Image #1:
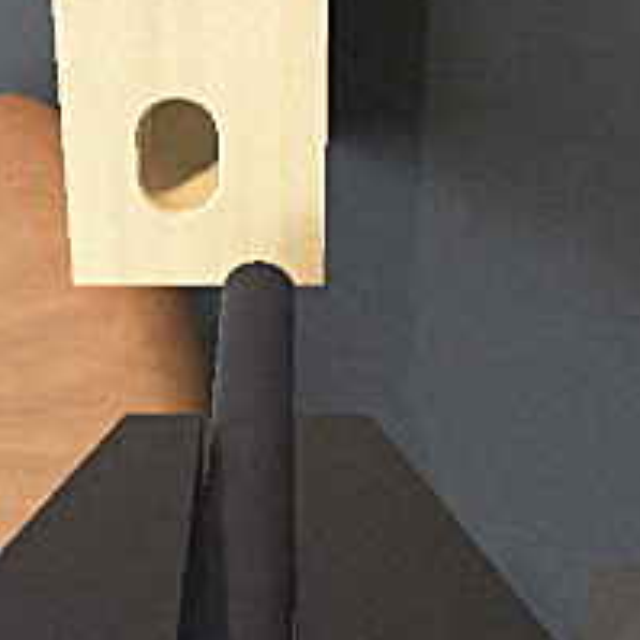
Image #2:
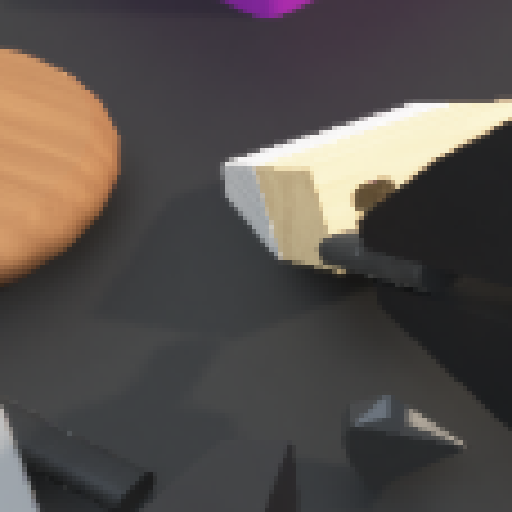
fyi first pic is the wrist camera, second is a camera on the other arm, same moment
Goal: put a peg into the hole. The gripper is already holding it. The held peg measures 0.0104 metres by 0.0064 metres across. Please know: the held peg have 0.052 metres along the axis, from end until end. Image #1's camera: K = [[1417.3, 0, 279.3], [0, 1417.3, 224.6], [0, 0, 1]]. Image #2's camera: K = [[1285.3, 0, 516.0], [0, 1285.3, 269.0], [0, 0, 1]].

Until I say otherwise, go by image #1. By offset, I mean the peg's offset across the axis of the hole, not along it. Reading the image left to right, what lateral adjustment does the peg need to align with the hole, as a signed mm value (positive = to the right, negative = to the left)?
-8 mm

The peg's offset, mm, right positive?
8 mm

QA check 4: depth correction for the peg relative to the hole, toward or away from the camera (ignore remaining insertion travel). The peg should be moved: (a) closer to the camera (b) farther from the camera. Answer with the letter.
a

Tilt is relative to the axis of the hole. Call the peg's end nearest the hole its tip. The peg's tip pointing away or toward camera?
toward

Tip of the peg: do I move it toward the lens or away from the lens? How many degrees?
Away from the lens, 3.3°
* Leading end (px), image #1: (258, 310)
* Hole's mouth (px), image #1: (179, 157)
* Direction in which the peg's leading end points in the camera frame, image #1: [0.01, -0.49, 0.87]
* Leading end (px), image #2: (340, 247)
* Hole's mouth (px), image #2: (375, 197)
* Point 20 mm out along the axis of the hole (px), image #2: (417, 201)
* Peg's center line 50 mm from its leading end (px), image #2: (441, 271)
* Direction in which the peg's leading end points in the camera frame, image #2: [-0.48, -0.10, 0.87]
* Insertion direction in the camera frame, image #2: [-0.53, -0.09, 0.85]
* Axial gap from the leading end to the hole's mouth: 5 mm
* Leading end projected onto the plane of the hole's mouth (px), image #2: (331, 246)
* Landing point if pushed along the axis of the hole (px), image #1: (259, 286)

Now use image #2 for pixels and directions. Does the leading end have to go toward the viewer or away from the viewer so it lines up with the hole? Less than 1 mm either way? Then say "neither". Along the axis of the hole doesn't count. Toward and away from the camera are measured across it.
Away

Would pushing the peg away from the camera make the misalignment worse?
No
